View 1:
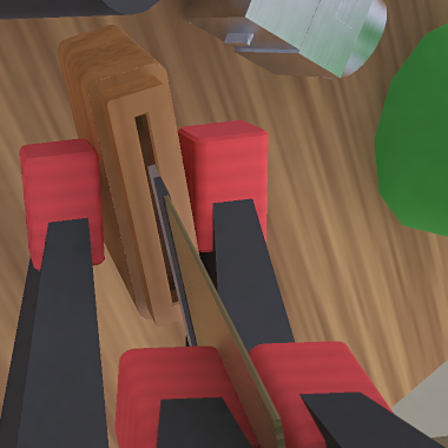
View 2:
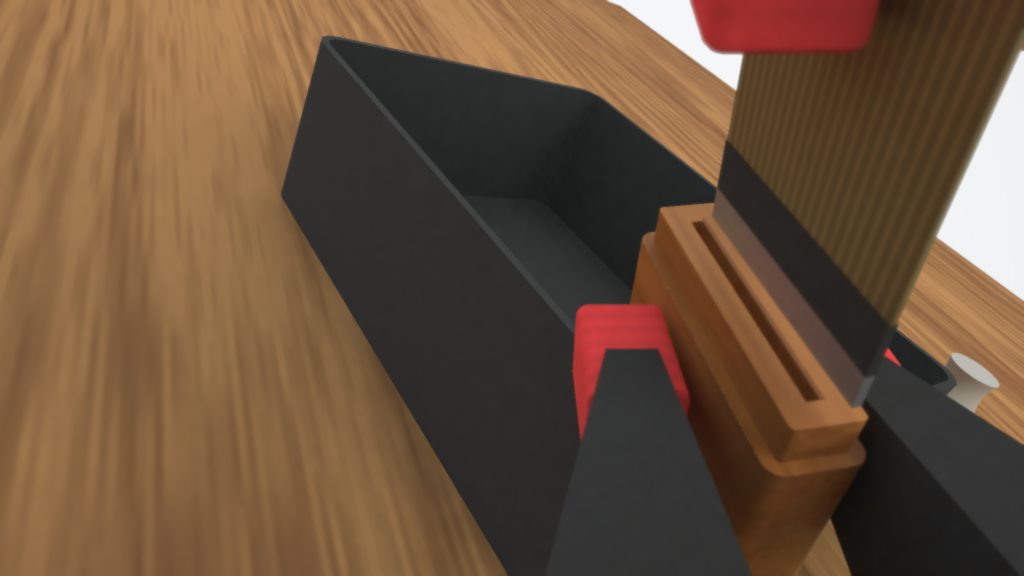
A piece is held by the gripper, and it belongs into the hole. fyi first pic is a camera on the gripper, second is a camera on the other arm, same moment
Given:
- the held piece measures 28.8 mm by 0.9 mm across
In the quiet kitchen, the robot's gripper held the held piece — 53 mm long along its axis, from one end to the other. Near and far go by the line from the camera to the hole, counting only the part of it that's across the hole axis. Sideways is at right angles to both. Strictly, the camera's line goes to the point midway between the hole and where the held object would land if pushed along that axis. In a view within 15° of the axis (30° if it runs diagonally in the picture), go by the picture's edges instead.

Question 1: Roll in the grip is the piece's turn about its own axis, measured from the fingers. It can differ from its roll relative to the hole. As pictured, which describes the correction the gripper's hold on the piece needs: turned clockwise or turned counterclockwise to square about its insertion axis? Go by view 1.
It needs to be turned clockwise.

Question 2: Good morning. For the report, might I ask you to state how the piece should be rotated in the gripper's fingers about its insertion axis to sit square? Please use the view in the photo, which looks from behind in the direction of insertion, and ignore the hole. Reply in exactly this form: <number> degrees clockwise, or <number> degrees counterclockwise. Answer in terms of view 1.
16 degrees clockwise

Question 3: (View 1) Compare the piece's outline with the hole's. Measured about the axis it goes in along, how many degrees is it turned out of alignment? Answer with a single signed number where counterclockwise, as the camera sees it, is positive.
+2 degrees

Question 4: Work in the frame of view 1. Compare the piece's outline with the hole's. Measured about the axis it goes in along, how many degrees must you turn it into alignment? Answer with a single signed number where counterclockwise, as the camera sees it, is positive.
-2 degrees

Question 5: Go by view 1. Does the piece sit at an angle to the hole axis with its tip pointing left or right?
right

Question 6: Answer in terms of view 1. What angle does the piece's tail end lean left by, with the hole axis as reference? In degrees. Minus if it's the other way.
4

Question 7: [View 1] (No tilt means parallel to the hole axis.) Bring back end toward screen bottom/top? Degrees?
Toward screen top, 2°

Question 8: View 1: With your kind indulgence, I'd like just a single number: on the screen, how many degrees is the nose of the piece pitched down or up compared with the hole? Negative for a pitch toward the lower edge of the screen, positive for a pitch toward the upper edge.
+2°

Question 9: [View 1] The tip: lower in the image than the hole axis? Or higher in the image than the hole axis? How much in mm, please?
4.8 mm lower
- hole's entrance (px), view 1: [160, 215]
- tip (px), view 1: [172, 259]
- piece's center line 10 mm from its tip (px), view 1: [188, 295]
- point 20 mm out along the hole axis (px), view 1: [204, 280]
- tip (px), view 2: [775, 297]
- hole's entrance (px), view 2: [747, 296]
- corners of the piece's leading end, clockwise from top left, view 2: [713, 217], [720, 216], [859, 403], [849, 405]
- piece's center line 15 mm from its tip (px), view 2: [811, 170]
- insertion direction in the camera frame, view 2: [-0.03, 0.75, 0.66]
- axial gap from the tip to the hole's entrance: 4.3 mm
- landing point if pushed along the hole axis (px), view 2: [764, 327]
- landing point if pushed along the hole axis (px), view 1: [164, 246]
